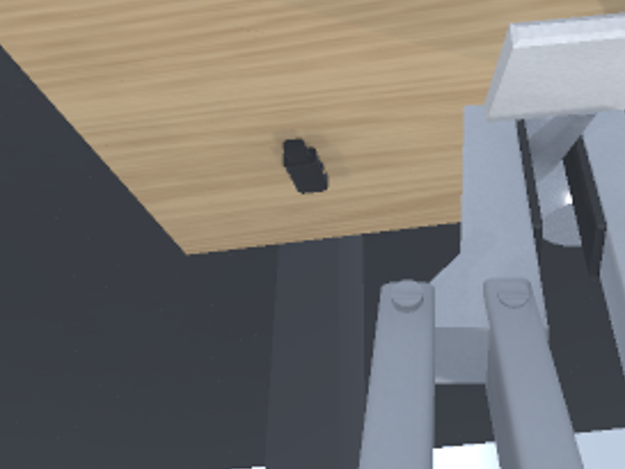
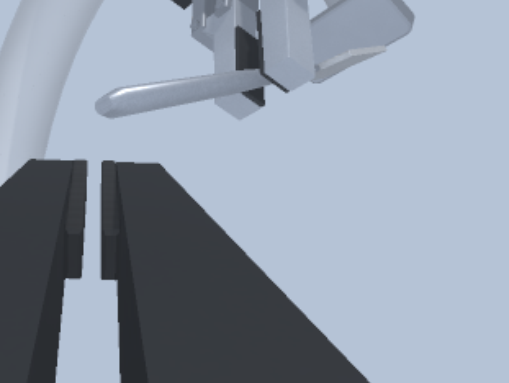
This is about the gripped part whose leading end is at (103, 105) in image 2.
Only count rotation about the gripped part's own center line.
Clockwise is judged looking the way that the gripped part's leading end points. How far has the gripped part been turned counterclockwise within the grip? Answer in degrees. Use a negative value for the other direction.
6
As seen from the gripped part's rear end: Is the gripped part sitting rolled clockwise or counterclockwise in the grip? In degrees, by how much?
Counterclockwise, 6°
